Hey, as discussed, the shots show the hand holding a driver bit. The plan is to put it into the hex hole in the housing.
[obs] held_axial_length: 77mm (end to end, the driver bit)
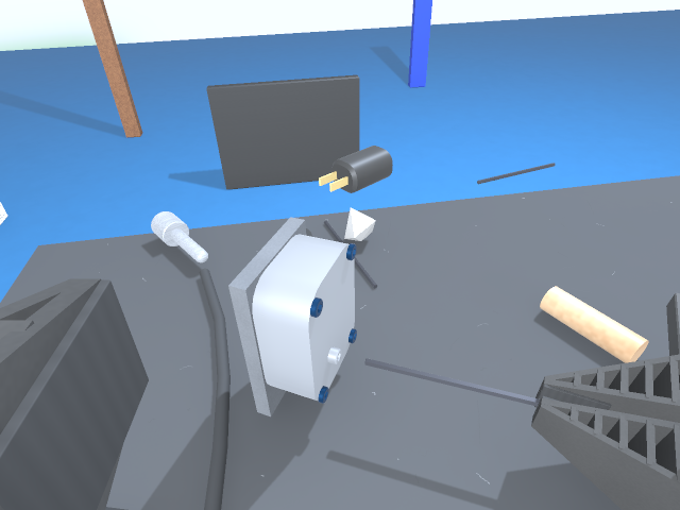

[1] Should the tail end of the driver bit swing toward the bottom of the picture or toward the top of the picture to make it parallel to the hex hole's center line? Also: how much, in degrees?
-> 2.4° down
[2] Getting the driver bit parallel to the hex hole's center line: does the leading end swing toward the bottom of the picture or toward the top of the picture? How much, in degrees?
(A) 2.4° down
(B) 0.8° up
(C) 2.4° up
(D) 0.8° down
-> C
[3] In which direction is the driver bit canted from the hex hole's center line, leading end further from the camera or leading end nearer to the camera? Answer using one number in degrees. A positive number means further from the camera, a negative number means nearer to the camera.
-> -2.0
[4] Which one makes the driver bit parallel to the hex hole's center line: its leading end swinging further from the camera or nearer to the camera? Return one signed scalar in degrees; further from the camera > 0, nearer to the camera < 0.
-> 2.0
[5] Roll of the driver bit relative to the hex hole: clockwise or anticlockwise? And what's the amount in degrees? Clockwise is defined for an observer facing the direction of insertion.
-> Unclear from this view: somewhere between 2.0° anticlockwise and 64.0° anticlockwise. A closer look or another angle would help.
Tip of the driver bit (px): (365, 361)
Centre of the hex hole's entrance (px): (339, 356)
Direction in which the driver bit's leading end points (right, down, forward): [-0.95, -0.17, 0.27]
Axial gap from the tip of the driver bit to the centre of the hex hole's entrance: 11.1 mm
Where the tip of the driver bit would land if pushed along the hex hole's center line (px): (339, 354)
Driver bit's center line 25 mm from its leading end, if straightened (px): (428, 379)
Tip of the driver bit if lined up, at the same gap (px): (365, 364)
